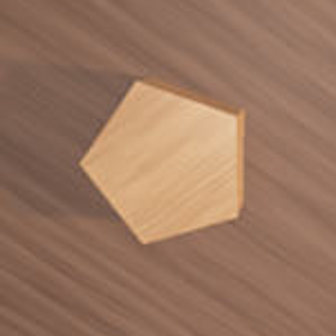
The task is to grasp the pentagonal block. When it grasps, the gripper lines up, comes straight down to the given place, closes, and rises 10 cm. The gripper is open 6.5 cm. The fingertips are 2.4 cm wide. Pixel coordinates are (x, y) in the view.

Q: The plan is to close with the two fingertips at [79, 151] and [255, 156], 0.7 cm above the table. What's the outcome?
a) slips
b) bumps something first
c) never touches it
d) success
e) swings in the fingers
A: d
